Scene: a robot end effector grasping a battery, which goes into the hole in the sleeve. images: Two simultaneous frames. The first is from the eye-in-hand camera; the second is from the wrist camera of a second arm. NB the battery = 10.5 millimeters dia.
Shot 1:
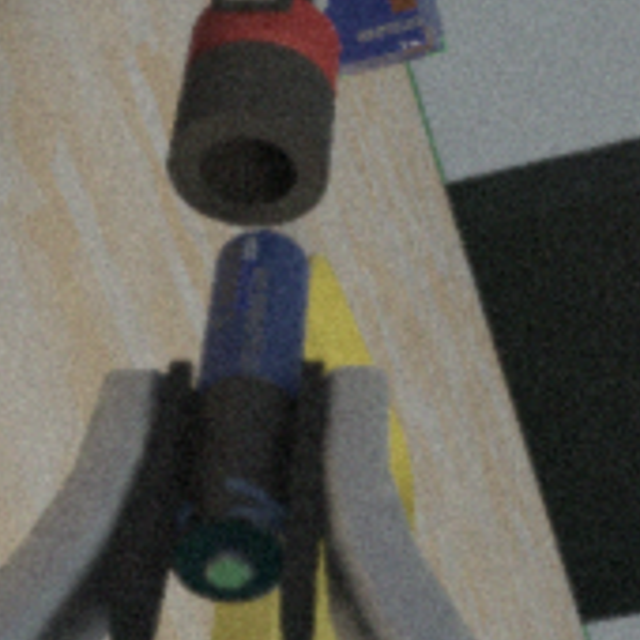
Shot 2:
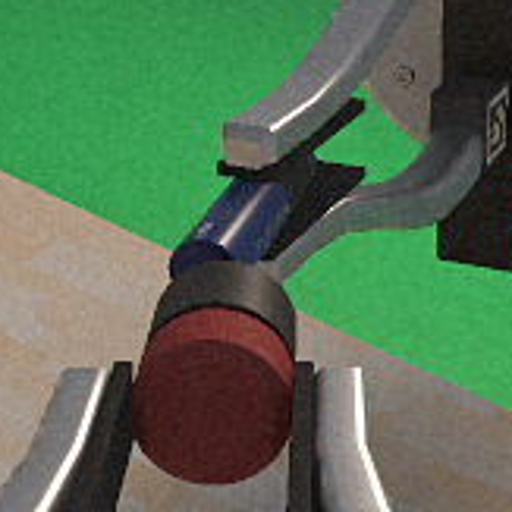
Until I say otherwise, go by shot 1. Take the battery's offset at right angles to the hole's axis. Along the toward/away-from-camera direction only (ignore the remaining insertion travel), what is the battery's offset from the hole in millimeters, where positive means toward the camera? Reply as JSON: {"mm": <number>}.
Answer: {"mm": -3}

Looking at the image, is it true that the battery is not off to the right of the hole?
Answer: No

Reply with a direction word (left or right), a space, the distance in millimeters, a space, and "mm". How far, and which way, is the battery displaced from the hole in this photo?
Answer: right 3 mm

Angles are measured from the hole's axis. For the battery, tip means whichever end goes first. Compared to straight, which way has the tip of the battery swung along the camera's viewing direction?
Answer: Away from the camera

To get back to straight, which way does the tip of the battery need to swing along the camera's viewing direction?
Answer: Toward the camera
